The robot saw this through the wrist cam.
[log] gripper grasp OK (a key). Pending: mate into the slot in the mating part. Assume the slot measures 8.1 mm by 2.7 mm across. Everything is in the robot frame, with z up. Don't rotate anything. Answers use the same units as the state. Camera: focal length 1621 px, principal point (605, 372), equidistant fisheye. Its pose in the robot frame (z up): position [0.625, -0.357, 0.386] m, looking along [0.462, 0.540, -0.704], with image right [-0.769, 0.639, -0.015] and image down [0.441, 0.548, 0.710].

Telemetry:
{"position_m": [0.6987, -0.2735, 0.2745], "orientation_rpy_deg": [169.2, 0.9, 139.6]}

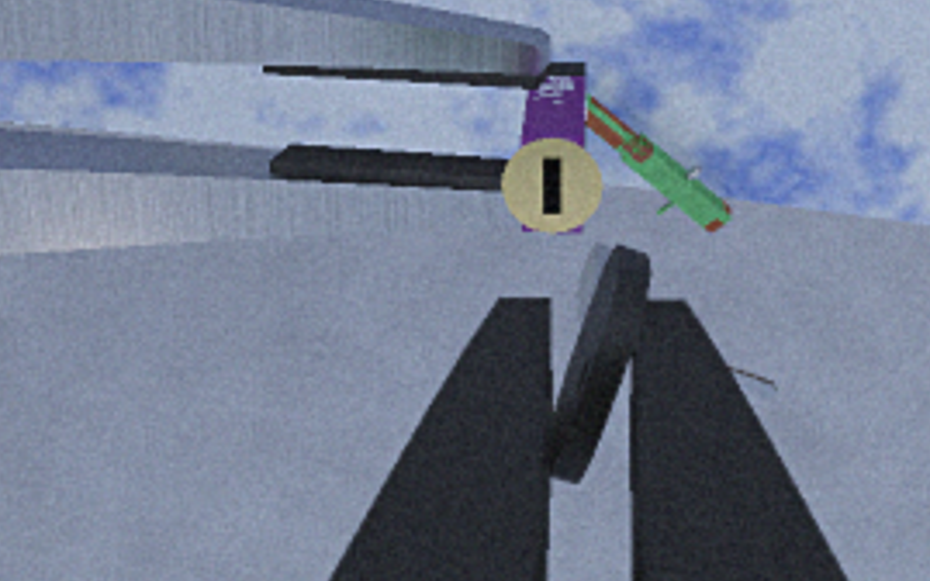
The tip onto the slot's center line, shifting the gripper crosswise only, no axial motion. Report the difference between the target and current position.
[0.0031, -0.0048, -0.0005]
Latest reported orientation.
[169.2, 0.9, 139.6]
